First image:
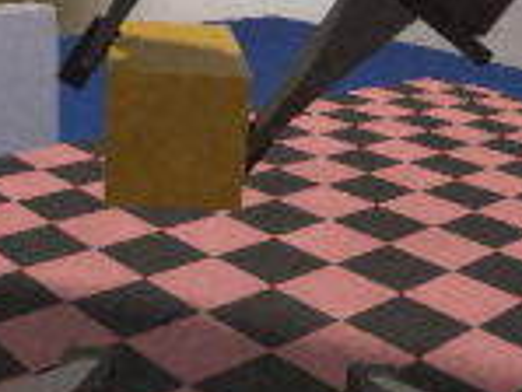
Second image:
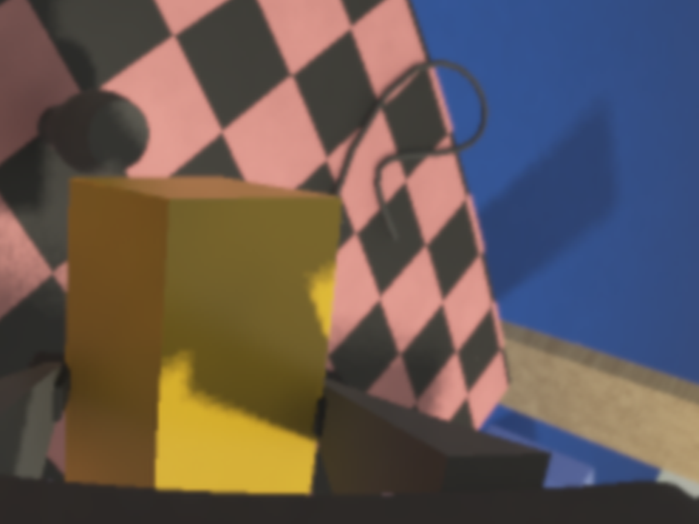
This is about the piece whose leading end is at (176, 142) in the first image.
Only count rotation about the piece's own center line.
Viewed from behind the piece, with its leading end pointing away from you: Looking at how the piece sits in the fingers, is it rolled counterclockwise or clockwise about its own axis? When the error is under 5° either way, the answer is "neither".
Clockwise
